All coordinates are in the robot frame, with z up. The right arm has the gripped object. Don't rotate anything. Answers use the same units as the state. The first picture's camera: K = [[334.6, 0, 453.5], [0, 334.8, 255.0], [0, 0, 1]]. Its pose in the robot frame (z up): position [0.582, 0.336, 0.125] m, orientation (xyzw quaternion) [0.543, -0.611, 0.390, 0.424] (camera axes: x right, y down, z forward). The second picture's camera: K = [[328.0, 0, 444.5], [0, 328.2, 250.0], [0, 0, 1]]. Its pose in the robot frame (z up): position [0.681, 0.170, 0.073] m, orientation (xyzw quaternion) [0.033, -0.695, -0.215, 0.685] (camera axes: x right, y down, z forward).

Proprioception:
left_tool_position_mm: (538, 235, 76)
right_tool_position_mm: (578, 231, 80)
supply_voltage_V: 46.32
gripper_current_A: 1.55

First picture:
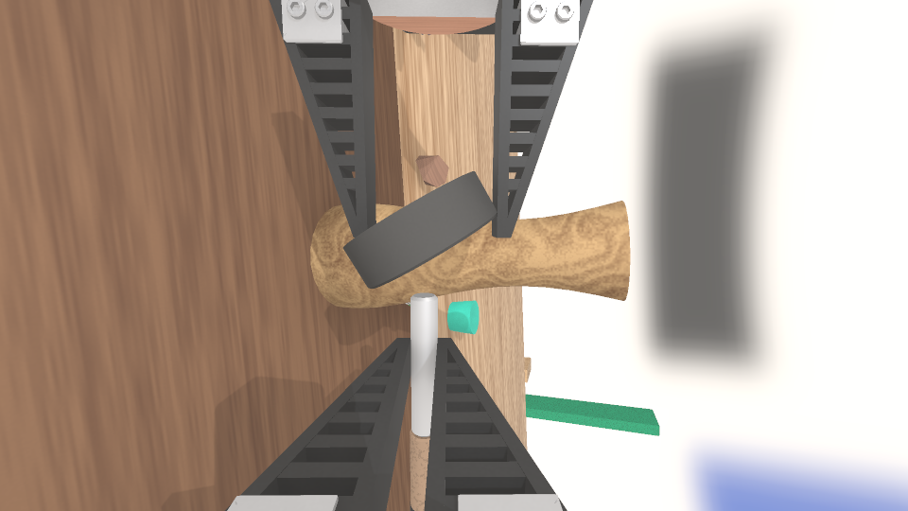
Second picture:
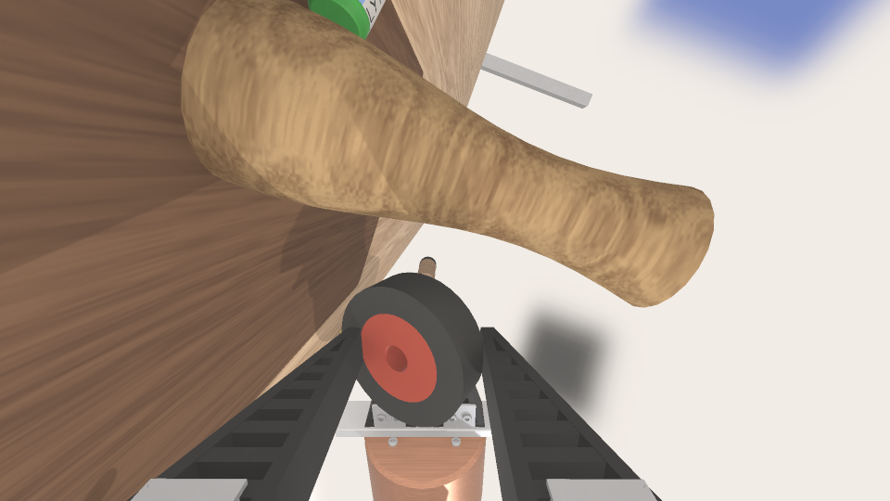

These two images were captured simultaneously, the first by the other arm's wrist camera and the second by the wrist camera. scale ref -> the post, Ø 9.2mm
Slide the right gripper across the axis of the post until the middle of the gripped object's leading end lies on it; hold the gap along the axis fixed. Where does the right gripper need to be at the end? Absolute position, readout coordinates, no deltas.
(578, 235, 78)
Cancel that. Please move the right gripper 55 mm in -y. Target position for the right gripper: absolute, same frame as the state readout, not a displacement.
(578, 176, 80)
